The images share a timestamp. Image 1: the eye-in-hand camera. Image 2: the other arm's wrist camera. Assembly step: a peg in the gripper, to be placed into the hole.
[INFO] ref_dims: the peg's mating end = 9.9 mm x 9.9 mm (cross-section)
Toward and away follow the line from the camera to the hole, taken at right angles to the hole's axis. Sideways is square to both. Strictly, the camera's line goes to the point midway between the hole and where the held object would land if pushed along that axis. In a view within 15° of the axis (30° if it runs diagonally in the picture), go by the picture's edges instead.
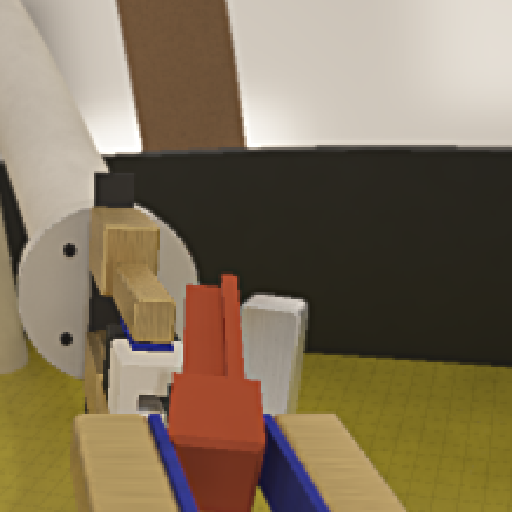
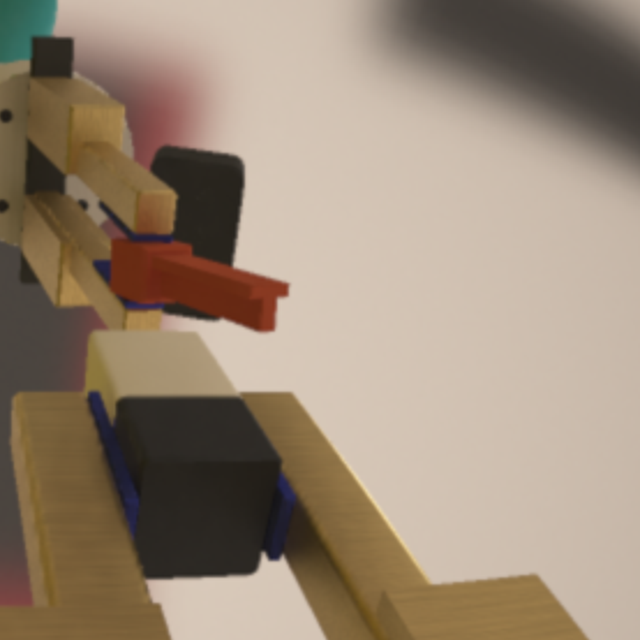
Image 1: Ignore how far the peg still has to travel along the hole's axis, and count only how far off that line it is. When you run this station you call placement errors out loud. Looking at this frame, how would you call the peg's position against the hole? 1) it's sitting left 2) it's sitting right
2
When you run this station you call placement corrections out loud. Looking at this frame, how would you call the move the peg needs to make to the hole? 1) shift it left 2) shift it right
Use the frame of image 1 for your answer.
1
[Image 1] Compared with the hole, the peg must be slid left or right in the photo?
Left
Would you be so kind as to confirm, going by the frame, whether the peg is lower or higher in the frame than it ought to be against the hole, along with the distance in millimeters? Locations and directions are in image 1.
Higher, 32.2 mm
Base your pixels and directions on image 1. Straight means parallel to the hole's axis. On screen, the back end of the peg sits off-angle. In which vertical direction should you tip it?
Up
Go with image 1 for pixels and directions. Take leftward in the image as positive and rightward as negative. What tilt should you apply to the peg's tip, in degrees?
9.4°
